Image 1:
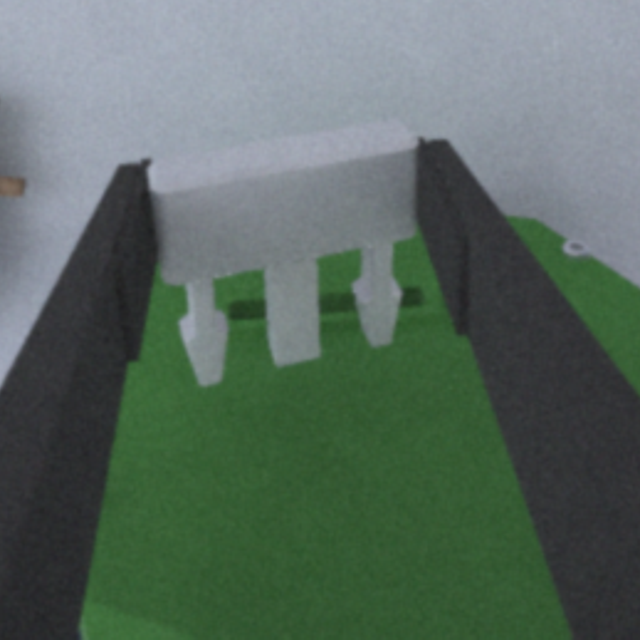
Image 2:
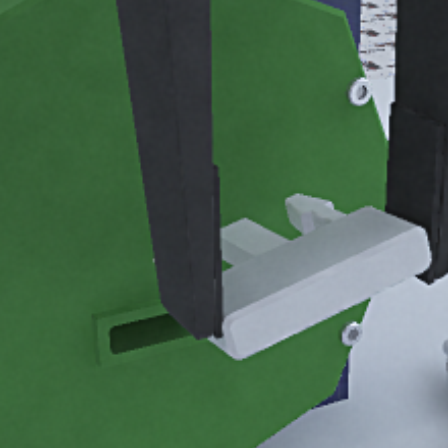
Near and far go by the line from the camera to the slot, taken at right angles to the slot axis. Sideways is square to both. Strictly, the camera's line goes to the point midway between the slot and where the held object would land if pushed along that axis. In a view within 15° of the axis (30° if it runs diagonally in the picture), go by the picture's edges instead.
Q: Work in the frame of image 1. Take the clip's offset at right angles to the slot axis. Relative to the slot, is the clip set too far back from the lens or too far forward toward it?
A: Too far forward toward the lens, 18.6 mm.

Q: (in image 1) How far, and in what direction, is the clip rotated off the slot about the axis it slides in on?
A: 12 degrees counterclockwise

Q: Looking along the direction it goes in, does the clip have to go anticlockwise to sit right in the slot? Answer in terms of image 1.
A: No

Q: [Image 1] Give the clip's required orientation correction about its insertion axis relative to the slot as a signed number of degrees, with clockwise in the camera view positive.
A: 12°

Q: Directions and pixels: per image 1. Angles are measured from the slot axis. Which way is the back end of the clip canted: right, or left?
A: It's canted right.

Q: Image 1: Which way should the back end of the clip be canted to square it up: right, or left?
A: It should be canted left.

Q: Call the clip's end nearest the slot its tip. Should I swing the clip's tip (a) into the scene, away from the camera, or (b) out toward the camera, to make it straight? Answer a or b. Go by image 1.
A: b

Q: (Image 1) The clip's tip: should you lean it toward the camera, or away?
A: toward

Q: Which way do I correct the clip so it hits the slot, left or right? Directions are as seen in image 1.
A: right

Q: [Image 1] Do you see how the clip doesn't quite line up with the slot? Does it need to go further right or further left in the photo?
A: It needs to go further right.

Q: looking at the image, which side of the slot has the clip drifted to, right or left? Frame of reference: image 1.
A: left

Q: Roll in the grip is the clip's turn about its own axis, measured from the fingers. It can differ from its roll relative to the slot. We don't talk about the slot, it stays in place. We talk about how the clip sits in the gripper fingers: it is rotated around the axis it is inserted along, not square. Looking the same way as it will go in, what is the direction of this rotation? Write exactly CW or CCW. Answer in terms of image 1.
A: CCW
